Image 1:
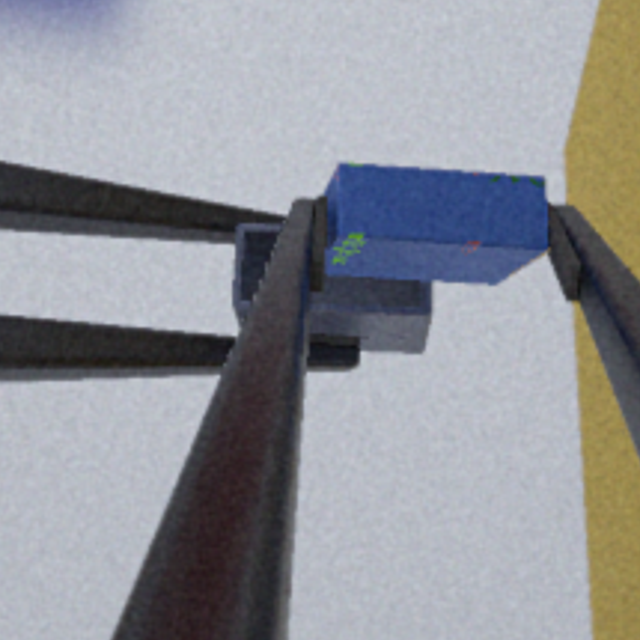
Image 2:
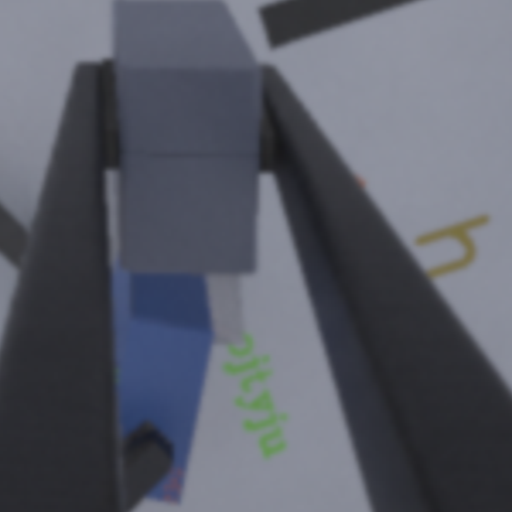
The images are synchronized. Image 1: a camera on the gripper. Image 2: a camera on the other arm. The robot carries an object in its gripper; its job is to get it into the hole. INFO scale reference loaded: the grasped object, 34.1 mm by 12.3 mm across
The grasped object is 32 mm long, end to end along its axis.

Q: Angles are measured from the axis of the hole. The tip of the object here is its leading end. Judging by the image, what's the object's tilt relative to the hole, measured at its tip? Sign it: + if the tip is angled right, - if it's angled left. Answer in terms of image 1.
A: -9°
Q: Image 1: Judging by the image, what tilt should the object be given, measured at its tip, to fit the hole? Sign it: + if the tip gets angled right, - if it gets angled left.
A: 9°
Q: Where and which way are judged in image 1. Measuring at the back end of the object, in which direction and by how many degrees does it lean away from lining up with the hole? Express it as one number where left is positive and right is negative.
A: -9°
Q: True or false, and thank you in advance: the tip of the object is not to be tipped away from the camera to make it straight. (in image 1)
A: True
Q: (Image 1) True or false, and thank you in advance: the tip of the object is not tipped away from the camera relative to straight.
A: False
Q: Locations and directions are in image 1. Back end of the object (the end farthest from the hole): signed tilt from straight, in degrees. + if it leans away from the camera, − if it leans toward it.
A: -8°
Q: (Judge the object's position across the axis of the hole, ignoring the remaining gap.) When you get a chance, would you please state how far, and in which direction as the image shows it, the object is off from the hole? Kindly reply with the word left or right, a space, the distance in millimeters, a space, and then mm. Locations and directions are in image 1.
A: right 14 mm
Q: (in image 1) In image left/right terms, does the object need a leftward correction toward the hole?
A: Yes
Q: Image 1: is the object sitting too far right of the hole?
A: yes
